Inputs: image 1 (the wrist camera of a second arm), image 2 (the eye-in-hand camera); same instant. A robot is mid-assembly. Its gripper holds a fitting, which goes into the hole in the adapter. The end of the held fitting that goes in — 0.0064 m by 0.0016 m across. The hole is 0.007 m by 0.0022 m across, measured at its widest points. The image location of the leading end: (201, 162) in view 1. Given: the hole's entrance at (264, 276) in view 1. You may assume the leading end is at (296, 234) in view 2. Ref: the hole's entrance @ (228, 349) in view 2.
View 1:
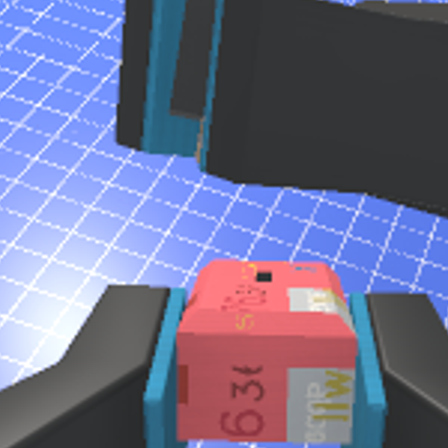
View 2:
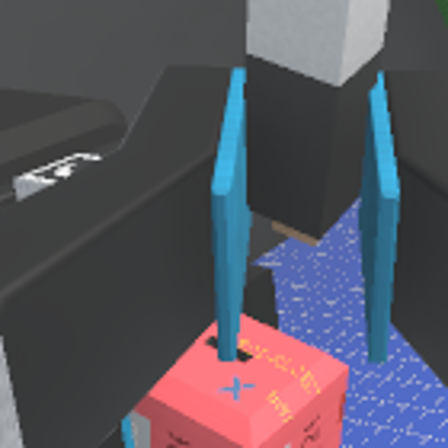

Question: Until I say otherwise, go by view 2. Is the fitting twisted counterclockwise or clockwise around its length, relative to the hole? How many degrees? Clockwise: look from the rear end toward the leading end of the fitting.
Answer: 6° counterclockwise
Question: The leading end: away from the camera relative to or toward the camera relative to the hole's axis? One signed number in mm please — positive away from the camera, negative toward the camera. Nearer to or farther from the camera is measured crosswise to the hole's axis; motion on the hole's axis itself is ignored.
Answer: 5.3
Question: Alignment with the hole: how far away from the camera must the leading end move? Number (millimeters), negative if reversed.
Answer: -5.3
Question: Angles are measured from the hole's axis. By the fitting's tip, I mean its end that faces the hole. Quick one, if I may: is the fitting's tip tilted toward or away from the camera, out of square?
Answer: Away
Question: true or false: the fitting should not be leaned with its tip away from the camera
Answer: true
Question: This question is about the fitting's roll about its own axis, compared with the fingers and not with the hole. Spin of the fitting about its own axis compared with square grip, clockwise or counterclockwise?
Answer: Clockwise
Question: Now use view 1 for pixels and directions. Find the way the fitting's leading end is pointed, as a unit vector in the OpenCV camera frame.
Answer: [-0.19, 0.96, 0.22]
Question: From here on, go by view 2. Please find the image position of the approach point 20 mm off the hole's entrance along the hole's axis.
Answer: (234, 213)
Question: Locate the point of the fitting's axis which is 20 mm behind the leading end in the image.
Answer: (309, 103)
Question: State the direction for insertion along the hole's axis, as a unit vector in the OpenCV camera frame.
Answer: [-0.08, 0.89, 0.44]
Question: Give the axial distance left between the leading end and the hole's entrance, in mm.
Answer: 14.7
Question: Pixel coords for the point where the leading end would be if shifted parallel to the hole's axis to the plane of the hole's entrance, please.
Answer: (288, 329)
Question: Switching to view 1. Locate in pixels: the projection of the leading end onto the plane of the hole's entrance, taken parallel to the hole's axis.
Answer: (201, 269)
